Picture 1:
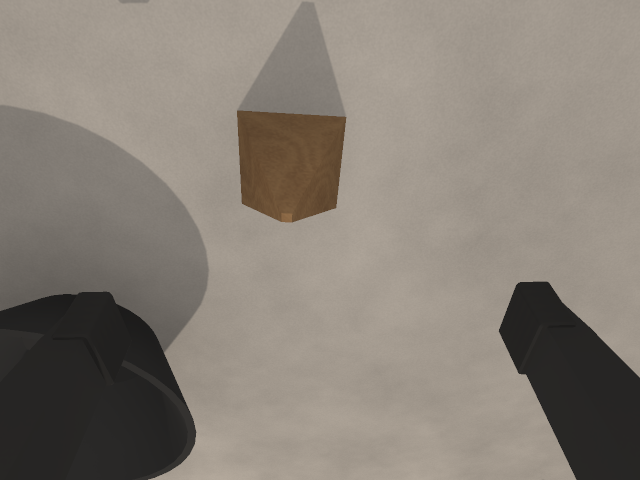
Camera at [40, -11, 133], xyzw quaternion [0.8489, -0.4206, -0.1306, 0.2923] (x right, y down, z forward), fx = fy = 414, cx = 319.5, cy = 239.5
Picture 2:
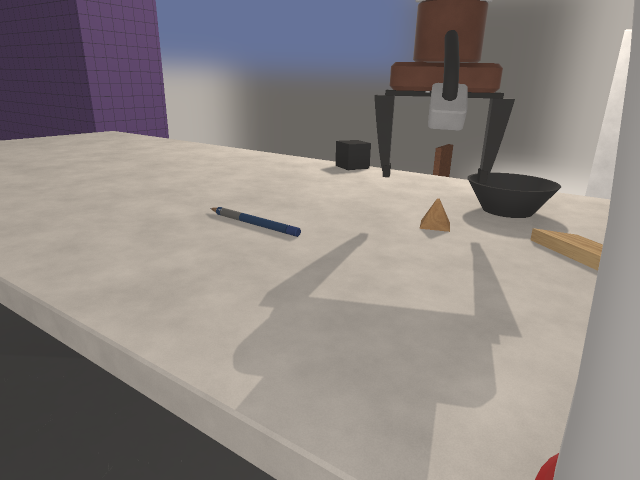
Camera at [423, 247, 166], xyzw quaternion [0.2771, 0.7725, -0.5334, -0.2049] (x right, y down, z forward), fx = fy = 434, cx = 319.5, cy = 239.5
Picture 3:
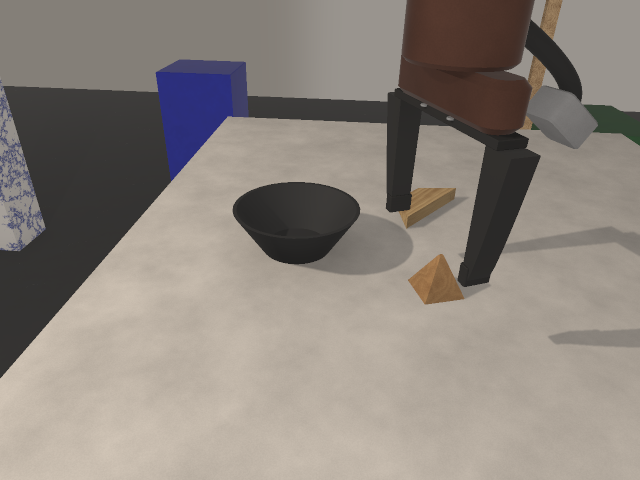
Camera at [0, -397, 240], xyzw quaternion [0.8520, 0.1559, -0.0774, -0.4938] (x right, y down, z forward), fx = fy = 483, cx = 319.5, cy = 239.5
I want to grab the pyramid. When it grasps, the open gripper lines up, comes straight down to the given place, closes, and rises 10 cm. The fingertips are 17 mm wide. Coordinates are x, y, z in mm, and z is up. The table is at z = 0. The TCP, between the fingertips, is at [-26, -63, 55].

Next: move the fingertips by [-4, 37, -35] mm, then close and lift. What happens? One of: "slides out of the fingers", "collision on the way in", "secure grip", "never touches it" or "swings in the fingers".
secure grip

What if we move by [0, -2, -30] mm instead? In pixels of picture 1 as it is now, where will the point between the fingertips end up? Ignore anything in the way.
[319, 247]

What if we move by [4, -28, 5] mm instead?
[402, 357]

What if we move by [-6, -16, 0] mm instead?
[345, 345]

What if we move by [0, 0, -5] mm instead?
[315, 299]

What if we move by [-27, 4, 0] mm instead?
[250, 358]

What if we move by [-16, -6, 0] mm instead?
[300, 350]

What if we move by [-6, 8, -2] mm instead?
[279, 304]
